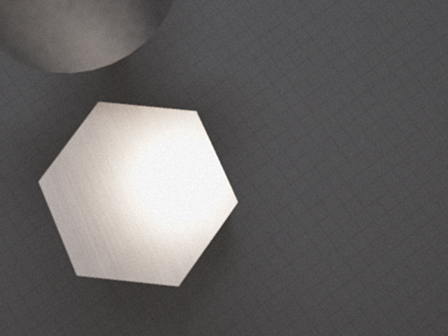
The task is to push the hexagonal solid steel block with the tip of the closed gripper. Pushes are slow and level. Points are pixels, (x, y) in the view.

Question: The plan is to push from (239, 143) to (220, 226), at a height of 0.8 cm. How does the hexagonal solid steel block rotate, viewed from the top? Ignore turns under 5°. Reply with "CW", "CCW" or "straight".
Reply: CW
